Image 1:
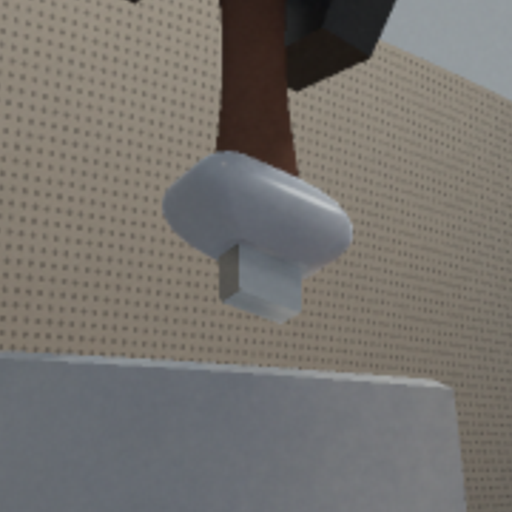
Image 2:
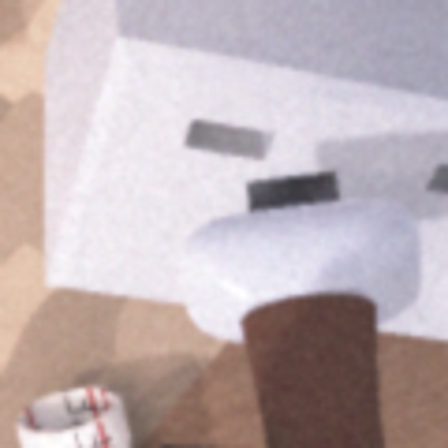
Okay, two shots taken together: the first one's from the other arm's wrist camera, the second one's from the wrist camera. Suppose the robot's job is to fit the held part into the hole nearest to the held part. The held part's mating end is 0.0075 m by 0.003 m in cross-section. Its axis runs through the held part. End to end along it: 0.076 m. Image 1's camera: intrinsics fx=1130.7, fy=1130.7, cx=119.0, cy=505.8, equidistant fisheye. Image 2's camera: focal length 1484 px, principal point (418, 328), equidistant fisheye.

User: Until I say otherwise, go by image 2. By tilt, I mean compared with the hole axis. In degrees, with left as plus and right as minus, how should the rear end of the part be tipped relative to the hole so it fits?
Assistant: -3°
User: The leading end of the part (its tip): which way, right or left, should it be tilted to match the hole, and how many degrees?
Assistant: Left, 3°
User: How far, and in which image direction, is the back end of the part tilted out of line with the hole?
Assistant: 3° to the left
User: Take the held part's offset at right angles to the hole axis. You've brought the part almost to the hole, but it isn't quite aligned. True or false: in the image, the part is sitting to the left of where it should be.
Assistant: False
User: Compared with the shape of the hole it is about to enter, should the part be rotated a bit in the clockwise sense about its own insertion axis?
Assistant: Yes
